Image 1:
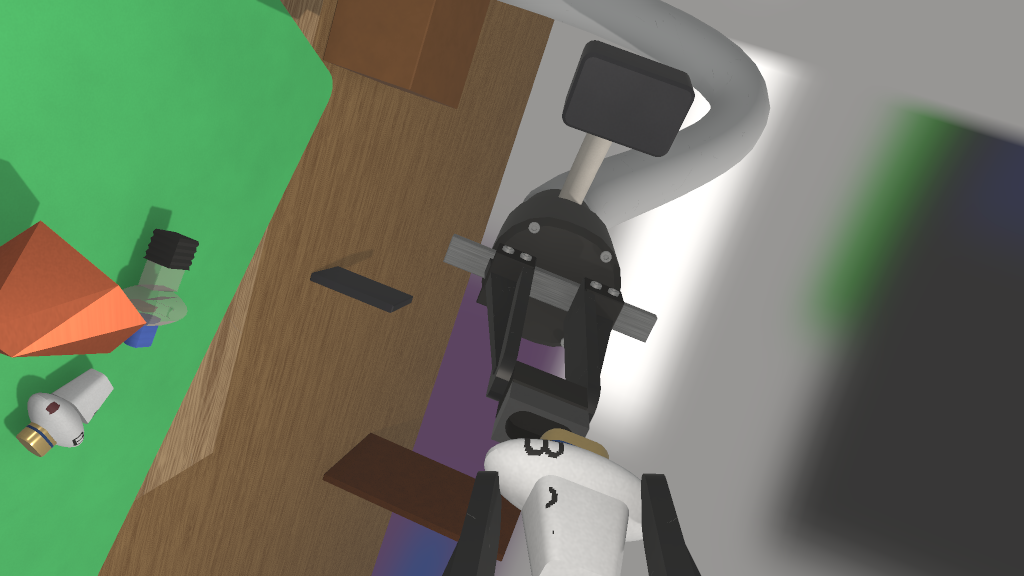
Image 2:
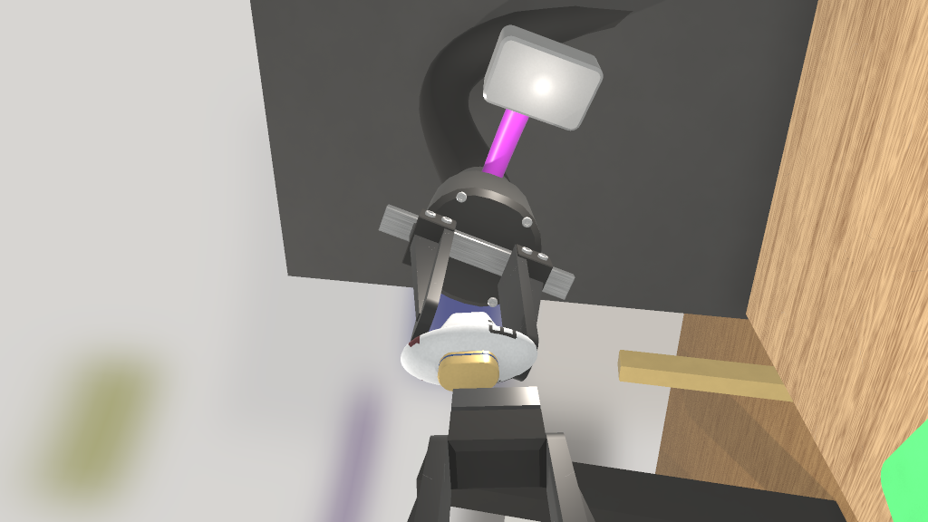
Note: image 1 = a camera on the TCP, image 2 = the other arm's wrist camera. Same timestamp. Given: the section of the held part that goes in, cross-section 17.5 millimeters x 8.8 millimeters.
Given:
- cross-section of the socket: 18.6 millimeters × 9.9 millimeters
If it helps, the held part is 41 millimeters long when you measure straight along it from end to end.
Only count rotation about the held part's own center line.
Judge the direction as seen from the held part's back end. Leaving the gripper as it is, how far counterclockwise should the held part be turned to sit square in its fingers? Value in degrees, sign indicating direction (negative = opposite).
+25

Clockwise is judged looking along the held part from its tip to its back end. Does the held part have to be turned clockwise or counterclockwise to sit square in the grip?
Clockwise
